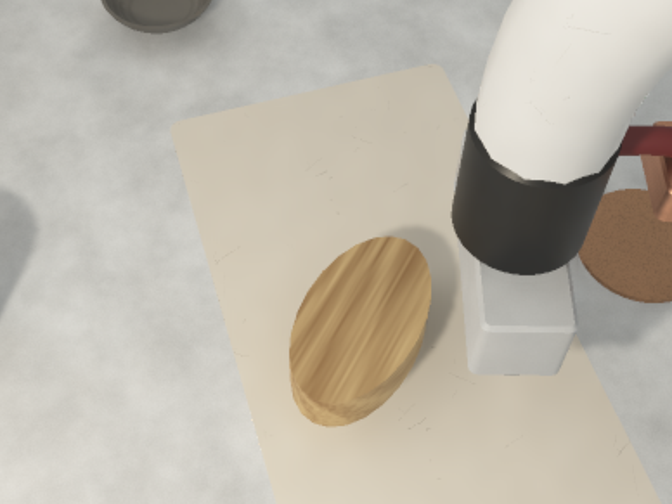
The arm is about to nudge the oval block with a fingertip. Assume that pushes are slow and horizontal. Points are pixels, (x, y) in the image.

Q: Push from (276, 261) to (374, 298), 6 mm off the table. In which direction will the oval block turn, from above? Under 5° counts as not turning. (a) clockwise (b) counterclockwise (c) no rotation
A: a
